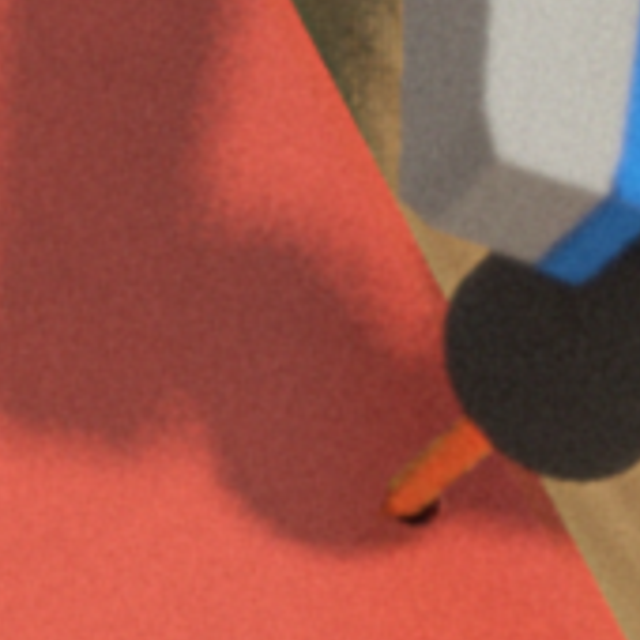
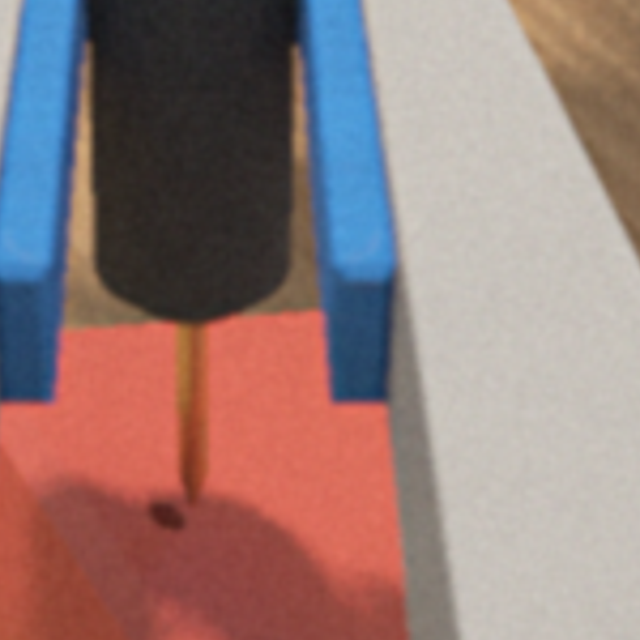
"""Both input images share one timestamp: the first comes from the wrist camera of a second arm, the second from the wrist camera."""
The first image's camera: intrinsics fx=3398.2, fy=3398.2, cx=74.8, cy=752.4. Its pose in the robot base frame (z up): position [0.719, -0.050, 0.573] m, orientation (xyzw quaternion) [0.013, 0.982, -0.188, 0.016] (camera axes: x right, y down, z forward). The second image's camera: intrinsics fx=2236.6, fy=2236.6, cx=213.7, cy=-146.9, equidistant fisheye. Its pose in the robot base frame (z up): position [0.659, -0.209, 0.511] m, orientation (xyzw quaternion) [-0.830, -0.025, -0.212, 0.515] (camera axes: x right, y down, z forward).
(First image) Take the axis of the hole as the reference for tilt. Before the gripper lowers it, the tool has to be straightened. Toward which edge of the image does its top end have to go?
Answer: Left
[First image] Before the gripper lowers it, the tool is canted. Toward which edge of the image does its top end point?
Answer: Right
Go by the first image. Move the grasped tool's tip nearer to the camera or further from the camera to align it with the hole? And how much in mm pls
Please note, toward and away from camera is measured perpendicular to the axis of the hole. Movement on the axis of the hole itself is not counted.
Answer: 1 mm further
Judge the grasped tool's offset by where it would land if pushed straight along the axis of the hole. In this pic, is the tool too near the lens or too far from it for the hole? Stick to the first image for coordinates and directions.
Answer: Too near
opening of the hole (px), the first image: x=415, y=501
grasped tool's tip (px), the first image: x=380, y=516
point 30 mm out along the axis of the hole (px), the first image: x=460, y=157
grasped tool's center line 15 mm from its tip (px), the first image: x=528, y=389
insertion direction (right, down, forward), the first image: [0.04, 0.37, 0.93]
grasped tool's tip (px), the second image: x=193, y=507
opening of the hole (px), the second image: x=167, y=514
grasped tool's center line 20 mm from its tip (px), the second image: x=192, y=224
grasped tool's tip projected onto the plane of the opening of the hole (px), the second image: x=191, y=509
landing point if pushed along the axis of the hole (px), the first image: x=380, y=518
